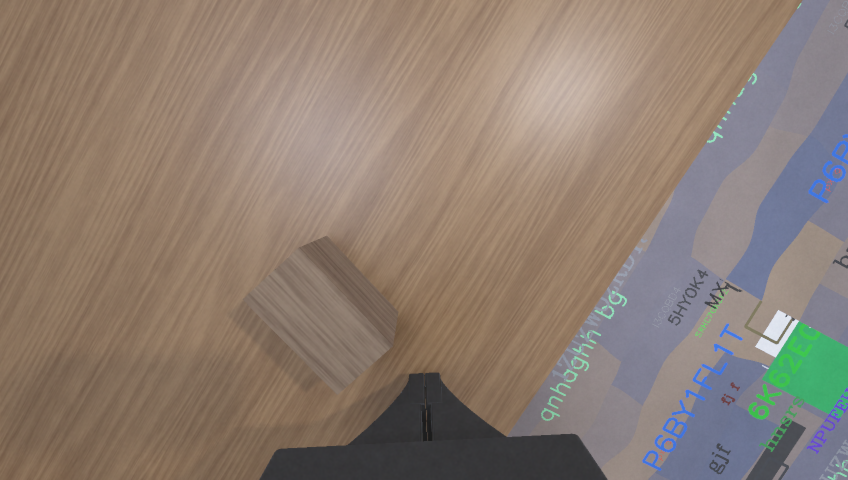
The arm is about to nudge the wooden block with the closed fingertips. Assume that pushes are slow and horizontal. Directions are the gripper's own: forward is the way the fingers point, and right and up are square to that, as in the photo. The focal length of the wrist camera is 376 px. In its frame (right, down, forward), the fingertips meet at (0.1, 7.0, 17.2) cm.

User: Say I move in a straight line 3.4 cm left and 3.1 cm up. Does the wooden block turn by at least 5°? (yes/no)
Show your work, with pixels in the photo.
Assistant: The push goes from (425, 392) to (346, 330).
In the photo, it goes mostly left.
The center of mass is at (331, 306). Projected to the push's height, it's at (336, 299).
The push's line passes below the center of mass.
Pushing left, below the center of mass, turns it clockwise.
Answer: yes

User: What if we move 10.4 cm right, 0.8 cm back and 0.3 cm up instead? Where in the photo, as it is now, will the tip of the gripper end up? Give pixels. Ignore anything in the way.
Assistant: (661, 383)
